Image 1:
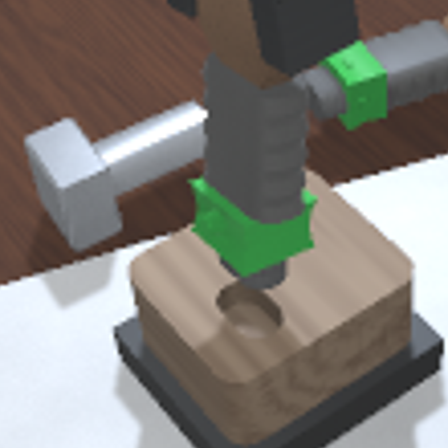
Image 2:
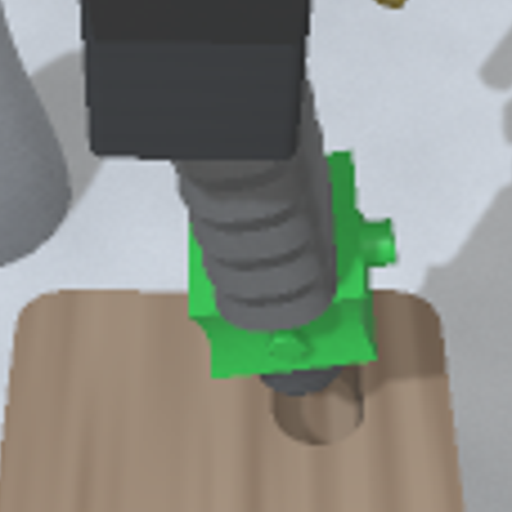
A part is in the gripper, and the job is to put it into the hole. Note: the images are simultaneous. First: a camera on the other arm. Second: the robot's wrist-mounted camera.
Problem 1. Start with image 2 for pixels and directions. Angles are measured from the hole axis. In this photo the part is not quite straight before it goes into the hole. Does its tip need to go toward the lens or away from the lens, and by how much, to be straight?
Toward the lens, 8°
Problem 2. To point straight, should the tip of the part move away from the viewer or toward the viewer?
toward
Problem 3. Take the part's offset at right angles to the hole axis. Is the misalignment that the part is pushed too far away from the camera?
No
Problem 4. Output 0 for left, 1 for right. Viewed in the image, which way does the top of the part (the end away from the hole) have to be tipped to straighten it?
1
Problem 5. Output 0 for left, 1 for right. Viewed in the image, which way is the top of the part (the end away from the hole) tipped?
0
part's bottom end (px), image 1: [252, 267]
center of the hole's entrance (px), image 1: [249, 309]
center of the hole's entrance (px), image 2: [316, 386]
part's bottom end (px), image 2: [300, 334]
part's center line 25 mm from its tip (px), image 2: [262, 189]
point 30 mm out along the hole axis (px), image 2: [330, 195]
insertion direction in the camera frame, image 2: [0.02, 0.78, 0.63]
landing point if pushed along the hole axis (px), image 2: [296, 394]
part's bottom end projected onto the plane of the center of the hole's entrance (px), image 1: [255, 300]
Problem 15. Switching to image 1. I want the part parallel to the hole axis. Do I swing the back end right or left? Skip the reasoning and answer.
left
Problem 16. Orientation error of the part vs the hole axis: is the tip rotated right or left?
left
